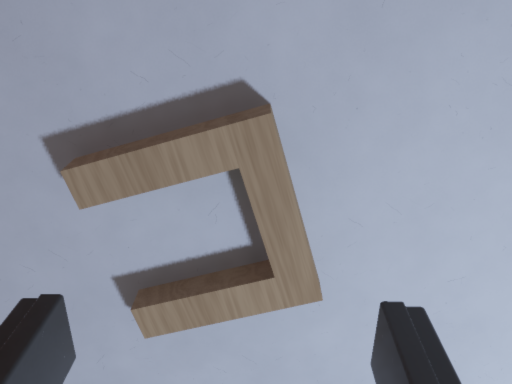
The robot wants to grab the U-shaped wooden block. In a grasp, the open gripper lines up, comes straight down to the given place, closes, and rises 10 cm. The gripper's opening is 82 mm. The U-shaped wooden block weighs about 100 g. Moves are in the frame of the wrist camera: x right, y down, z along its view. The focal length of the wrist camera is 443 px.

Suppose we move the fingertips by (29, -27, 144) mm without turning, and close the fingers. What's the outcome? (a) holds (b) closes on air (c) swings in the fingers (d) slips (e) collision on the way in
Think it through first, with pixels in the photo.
Open fingertips: (220, 208) and (358, 211)
Their height above the table: 13 mm
Way in: clear.
The fingers overlap it by 9 mm from their tips.
Width at the pads: 30 mm
Once gripped, the pads press on it head-on.
Weight: about 100 g
Center of mass: (219, 226), 38 mm horizontally from the middle of where it's gripped
The pads can hold that.
Answer: a

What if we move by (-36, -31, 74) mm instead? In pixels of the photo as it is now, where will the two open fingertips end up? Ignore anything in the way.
(58, 204) and (246, 208)

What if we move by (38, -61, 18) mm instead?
(216, 113) and (481, 117)
